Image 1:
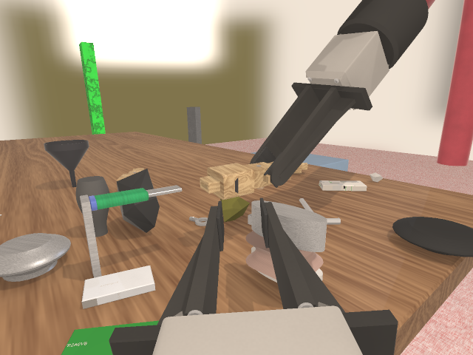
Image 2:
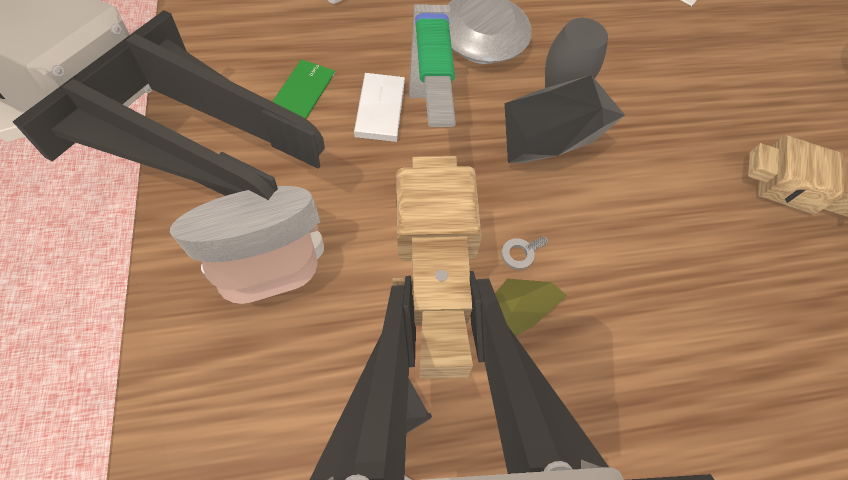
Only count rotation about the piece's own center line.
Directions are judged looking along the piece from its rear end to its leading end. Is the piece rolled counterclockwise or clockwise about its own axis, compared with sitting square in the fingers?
Clockwise

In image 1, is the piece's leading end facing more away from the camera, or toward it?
Toward
